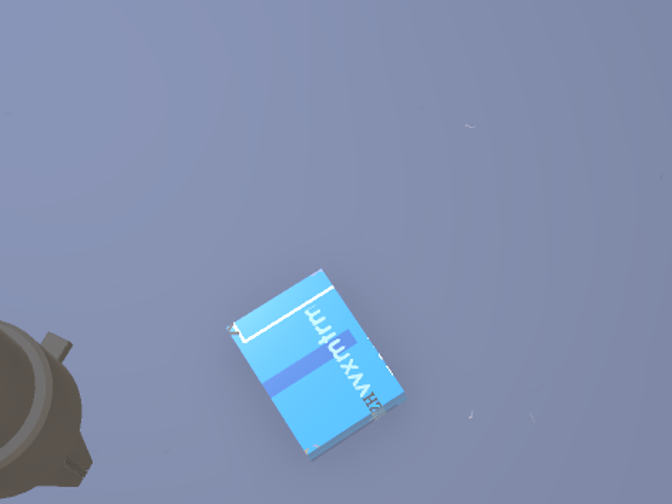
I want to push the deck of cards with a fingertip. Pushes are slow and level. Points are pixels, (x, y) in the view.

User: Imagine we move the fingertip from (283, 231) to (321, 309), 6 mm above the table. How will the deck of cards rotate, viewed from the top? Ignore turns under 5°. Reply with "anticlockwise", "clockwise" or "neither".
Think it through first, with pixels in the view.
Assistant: In the view, it goes mostly down.
The center of mass is at (316, 363).
The push's line passes right of the center of mass.
Pushing down, right of the center of mass, turns it clockwise.
Answer: clockwise
